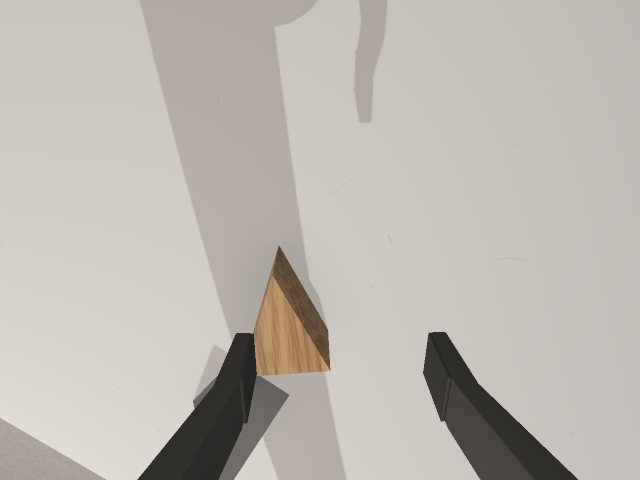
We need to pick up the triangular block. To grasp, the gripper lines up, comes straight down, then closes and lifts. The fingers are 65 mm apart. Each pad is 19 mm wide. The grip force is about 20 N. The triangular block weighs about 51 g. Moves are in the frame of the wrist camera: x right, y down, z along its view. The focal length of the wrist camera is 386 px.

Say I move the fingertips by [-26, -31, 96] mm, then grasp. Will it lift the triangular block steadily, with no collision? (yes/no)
yes

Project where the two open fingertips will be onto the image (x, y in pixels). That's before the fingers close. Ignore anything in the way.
[239, 259] and [342, 259]

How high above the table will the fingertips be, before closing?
15 mm
